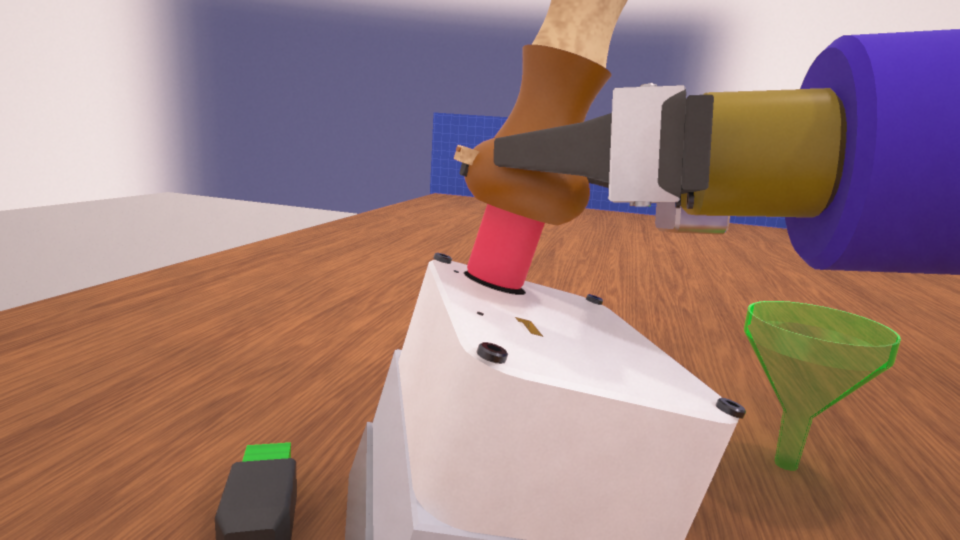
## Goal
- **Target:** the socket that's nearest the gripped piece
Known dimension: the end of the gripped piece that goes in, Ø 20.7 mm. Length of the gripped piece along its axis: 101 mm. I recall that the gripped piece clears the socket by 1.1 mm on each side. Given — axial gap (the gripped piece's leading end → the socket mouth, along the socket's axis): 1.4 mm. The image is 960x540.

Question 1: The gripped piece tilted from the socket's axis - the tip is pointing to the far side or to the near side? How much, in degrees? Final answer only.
0°
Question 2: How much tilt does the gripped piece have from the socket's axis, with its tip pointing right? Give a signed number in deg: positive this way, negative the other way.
0
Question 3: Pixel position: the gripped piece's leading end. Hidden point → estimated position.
(494, 278)
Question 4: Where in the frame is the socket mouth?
(494, 282)
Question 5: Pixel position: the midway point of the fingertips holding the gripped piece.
(511, 159)
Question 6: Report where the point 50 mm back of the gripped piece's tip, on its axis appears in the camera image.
(541, 137)
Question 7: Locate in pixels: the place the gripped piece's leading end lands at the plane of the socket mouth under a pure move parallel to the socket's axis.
(493, 281)
